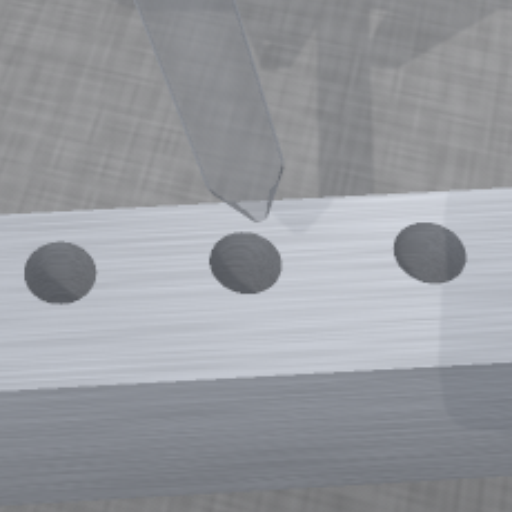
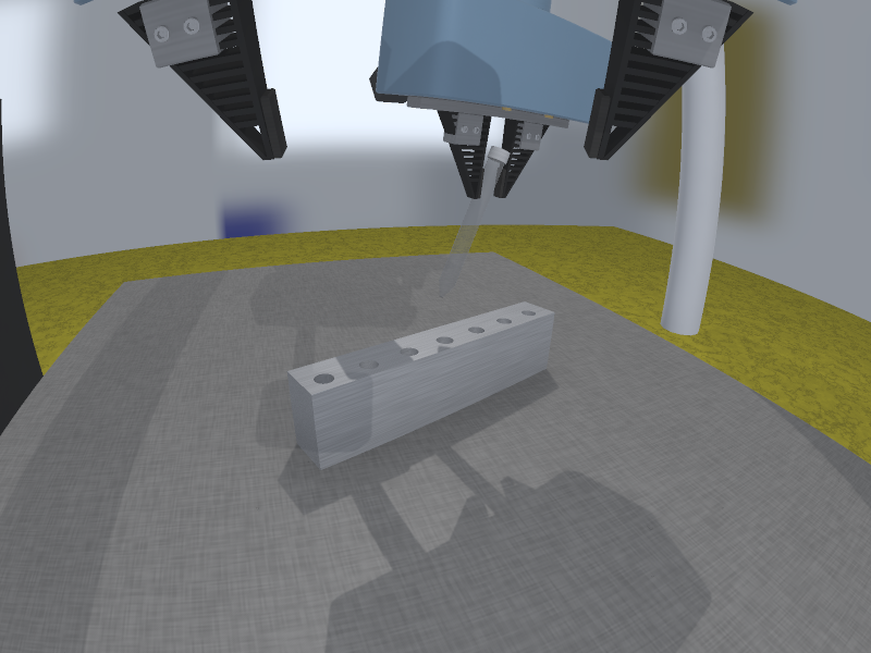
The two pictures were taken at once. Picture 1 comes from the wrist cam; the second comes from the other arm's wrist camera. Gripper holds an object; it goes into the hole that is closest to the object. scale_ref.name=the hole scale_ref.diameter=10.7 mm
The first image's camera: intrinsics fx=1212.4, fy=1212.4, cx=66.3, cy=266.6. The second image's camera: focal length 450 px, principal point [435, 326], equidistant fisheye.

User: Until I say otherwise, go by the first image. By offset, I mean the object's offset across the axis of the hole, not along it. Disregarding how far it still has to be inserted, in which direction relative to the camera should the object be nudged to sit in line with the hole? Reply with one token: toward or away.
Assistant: away
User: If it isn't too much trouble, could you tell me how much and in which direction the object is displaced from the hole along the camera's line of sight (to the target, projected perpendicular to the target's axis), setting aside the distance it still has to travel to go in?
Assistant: 8 mm toward the camera
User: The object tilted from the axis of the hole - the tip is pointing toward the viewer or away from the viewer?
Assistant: toward
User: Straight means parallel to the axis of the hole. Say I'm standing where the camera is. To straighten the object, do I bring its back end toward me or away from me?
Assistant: Toward
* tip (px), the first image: [259, 214]
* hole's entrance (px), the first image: [245, 262]
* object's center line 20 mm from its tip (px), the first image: [222, 107]
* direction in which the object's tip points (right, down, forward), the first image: [0.33, 0.58, 0.75]
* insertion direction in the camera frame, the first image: [0.01, 0.51, 0.86]
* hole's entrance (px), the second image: [444, 340]
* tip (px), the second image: [441, 296]
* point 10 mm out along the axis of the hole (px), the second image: [445, 325]
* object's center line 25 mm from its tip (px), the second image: [456, 258]
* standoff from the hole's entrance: 25 mm
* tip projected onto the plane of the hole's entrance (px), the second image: [439, 335]
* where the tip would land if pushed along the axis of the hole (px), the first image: [236, 309]
